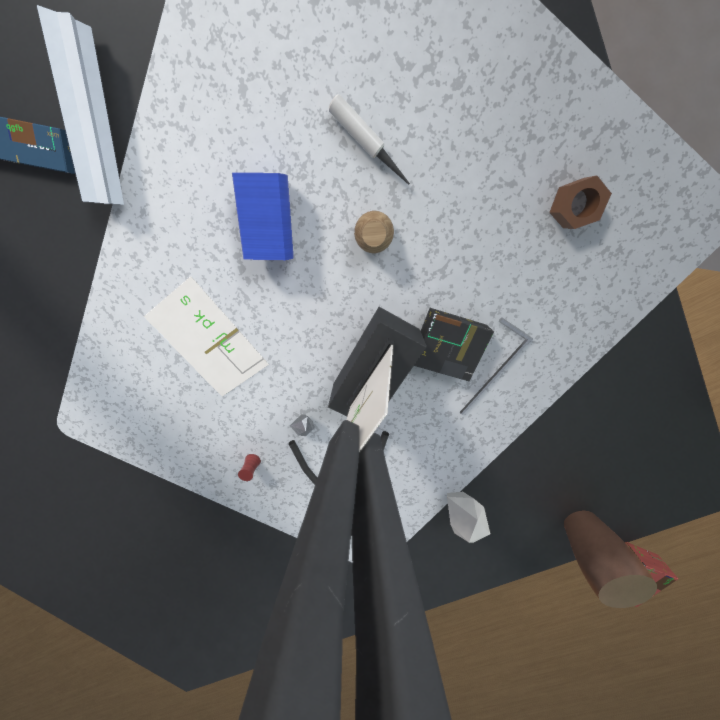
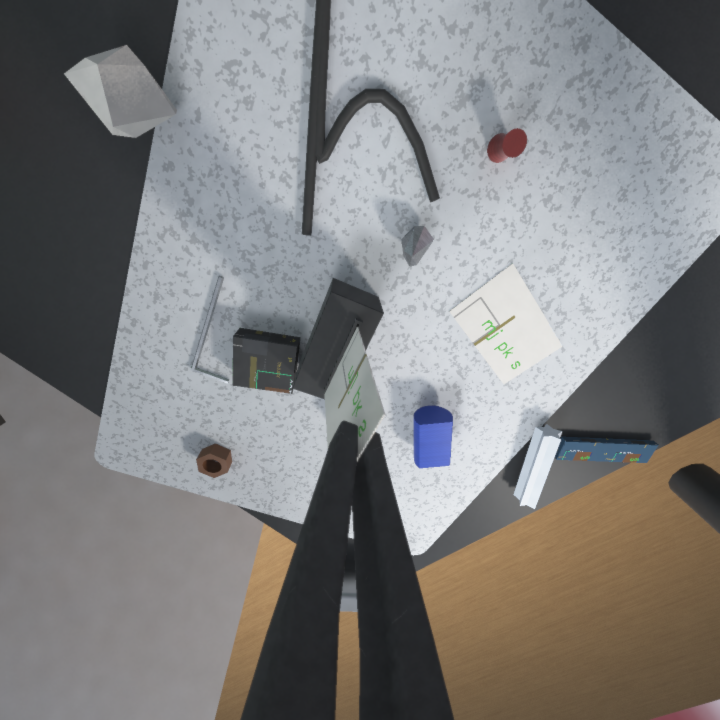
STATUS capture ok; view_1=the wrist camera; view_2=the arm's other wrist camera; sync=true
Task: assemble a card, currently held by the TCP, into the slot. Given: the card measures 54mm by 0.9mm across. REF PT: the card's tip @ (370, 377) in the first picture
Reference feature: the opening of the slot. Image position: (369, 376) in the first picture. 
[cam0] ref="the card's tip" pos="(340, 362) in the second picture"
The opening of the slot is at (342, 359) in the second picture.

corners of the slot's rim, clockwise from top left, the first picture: (388, 345), (390, 346), (351, 405), (350, 404)
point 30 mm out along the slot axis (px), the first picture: (368, 399)
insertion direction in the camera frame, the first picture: [0.04, -0.42, 0.91]
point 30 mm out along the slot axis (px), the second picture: (341, 383)
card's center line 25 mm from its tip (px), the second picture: (343, 383)
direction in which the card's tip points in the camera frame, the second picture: [-0.13, -0.49, 0.86]
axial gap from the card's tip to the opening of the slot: 2.2 mm
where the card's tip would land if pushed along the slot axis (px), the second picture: (340, 361)
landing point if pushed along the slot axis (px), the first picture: (370, 375)

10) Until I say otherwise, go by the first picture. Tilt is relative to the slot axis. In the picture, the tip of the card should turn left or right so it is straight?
left

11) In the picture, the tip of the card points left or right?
right

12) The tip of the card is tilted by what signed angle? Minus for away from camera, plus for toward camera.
-3°

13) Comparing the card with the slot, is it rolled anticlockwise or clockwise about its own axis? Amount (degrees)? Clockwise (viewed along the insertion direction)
clockwise, 1°

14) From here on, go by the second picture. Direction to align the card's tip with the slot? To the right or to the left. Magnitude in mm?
right, 1.0 mm

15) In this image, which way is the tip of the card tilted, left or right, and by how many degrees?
Left, 5 degrees

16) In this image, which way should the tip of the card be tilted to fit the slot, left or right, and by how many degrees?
Right, 5 degrees
